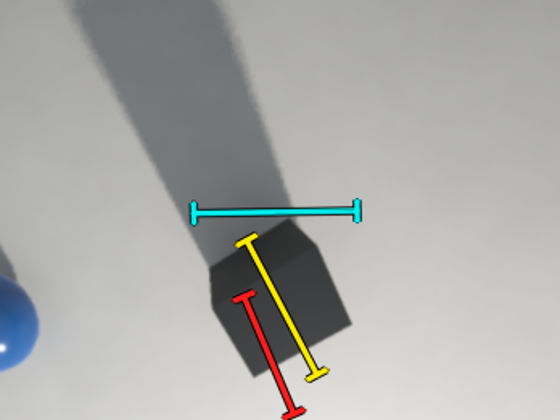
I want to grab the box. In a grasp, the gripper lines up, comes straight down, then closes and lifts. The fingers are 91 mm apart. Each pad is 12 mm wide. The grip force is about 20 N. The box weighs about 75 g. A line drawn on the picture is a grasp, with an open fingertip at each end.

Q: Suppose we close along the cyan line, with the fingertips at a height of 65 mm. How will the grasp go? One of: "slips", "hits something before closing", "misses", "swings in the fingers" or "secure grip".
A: misses
